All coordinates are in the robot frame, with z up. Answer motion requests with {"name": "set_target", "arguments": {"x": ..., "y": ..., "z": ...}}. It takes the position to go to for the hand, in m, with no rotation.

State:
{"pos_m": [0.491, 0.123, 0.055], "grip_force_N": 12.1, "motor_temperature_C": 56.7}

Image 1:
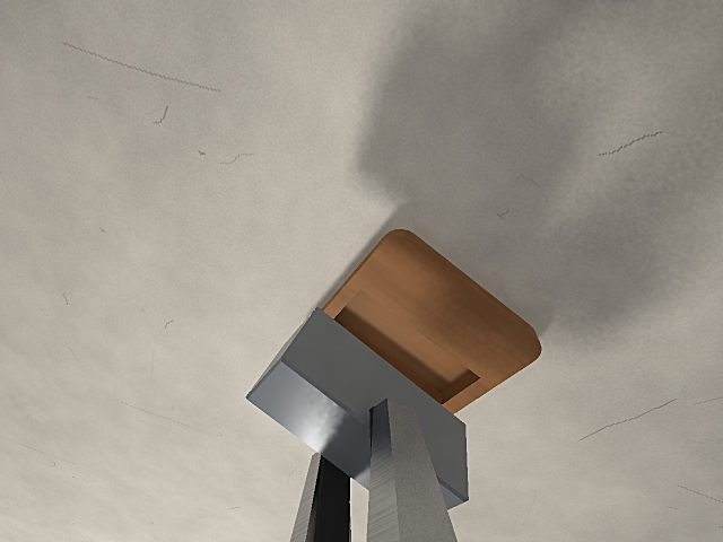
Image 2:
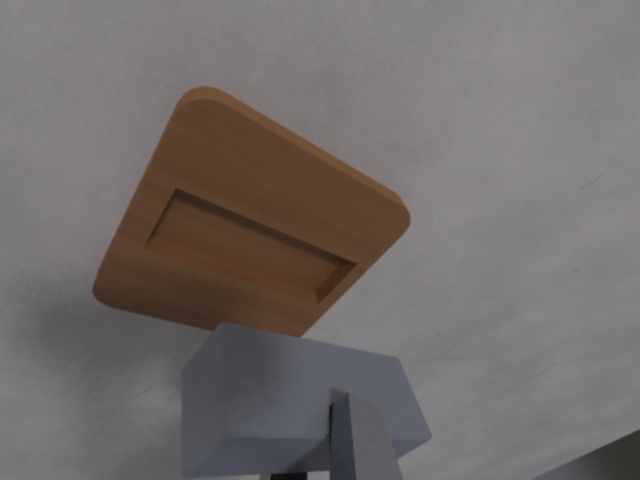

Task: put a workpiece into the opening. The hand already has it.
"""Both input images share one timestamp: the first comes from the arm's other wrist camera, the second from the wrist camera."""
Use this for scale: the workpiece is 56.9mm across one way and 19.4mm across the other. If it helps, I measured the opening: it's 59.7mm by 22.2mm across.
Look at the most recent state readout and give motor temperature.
56.7 C

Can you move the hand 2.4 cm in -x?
{"name": "set_target", "arguments": {"x": 0.467, "y": 0.123, "z": 0.055}}
